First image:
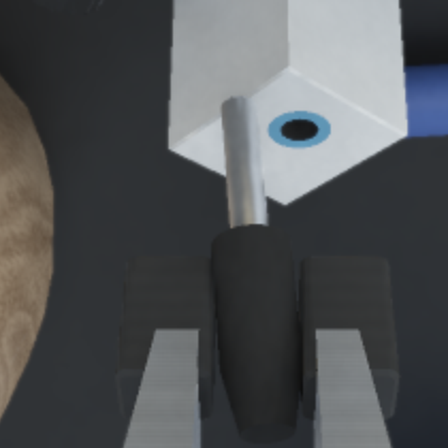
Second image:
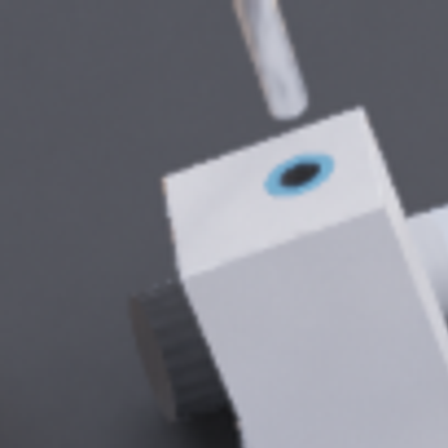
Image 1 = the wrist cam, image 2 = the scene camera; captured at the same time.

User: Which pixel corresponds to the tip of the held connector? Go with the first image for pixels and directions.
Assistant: [238, 102]

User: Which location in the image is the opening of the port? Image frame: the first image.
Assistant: [299, 129]

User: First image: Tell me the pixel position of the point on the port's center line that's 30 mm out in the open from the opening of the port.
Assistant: [303, 366]

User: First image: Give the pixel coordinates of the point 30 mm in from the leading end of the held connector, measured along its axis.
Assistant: [260, 349]

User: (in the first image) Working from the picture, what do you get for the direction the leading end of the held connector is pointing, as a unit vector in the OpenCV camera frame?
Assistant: [-0.08, -0.89, 0.45]

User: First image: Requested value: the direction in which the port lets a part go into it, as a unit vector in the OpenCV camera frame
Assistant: [0.00, -0.89, 0.45]

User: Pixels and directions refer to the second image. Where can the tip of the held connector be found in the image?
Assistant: [290, 109]

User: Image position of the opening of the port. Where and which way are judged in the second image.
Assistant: [299, 175]

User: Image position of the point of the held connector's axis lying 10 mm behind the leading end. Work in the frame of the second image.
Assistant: [262, 26]

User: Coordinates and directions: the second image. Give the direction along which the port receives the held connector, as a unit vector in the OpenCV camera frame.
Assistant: [0.29, 0.72, 0.63]

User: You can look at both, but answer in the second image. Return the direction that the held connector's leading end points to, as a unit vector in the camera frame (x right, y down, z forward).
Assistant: [0.23, 0.69, 0.68]

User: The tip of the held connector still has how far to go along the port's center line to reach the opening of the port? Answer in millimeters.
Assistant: 1.5 mm

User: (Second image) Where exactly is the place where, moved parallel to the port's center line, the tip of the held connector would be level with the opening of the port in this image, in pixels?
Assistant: [295, 122]

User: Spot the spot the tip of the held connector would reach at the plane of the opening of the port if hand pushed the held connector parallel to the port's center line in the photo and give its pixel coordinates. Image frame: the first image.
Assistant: [238, 92]

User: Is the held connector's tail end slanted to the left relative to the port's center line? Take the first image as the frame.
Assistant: No

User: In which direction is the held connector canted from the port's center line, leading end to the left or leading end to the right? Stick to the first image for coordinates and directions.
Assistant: Left

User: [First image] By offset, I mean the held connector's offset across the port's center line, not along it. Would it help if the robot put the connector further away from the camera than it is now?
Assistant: Yes

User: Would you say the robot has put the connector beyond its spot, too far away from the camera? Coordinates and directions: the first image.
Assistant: No

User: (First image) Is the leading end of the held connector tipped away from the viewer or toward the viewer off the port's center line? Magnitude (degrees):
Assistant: 0 degrees
